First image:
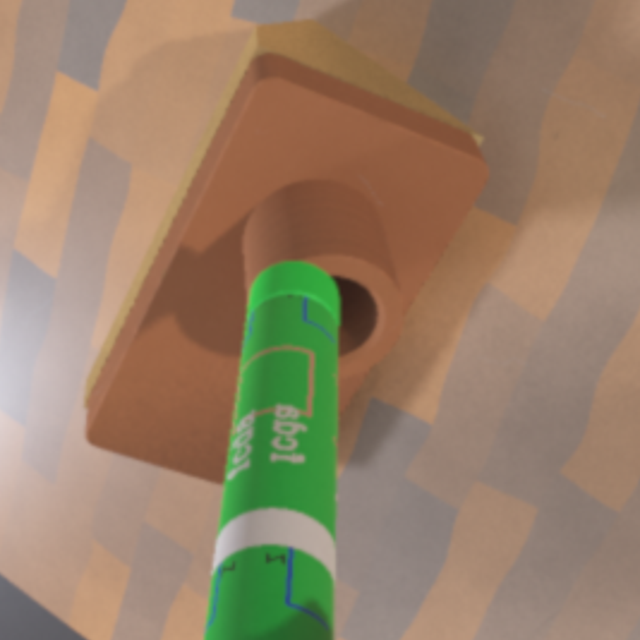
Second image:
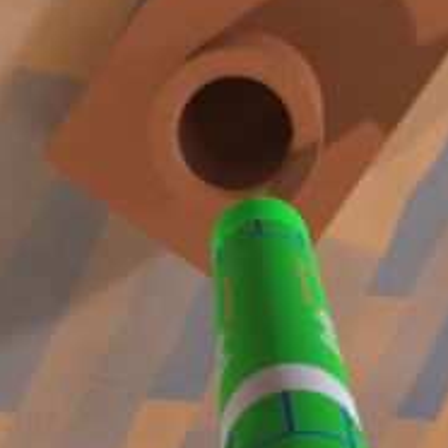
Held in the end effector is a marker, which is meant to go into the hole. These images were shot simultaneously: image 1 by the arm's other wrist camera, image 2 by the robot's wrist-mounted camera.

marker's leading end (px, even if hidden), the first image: (294, 296)
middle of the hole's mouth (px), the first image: (327, 322)
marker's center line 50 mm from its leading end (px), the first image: (277, 523)
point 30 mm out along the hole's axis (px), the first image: (347, 445)
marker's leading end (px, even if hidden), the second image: (259, 241)
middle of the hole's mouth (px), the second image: (234, 134)
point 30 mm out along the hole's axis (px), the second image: (218, 176)
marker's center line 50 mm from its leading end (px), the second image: (285, 405)
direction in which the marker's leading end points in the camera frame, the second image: [-0.10, -0.11, 0.99]
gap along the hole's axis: 10 mm
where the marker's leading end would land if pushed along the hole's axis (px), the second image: (262, 224)
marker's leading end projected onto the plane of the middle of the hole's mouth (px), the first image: (289, 260)
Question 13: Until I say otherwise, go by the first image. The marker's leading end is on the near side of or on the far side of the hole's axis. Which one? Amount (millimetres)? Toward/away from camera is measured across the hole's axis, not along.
near side, 13 mm
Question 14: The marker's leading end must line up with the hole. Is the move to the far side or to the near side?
far side
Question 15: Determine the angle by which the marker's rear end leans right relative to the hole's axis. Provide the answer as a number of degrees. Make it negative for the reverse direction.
-5.8
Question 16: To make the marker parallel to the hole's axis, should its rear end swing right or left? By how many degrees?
right, 5.8°
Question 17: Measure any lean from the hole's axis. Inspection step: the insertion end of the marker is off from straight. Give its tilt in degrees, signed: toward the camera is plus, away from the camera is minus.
-4.4°
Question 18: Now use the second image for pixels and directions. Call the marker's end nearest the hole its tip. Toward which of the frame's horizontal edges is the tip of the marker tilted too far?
Toward the top edge
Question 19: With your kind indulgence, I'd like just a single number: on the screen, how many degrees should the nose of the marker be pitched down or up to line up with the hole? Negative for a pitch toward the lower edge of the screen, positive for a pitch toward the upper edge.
-4.6°
